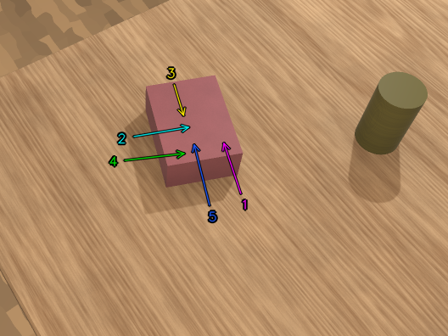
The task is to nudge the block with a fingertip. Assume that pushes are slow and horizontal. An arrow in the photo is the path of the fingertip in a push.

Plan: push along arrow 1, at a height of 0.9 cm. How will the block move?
It slides, and turns counterclockwise by about 25° (seen from above).
